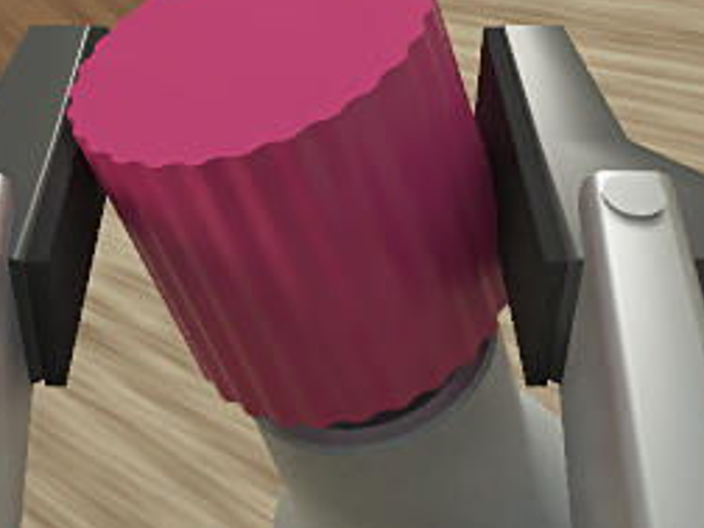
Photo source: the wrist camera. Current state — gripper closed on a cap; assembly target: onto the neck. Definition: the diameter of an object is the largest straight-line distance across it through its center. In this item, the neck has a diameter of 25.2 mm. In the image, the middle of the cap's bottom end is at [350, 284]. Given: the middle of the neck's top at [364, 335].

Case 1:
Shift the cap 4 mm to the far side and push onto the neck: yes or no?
No. That move goes the wrong way. Shift the cap 4 mm to the near side. Then guide it straight on.
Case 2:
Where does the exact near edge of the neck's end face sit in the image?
[401, 435]
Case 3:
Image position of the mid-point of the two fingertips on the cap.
[296, 81]
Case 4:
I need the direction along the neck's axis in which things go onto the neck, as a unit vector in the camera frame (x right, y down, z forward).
[0.28, 0.82, 0.49]
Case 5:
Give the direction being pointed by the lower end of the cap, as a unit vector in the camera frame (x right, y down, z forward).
[0.32, 0.82, 0.47]
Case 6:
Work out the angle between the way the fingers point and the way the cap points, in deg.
91°
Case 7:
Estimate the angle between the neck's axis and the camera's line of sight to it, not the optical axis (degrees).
44°
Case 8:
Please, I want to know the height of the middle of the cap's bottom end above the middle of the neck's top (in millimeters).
3 mm
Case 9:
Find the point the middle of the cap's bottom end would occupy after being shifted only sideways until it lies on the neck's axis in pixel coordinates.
[357, 316]
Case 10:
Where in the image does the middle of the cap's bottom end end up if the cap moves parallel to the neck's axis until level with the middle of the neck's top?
[357, 303]
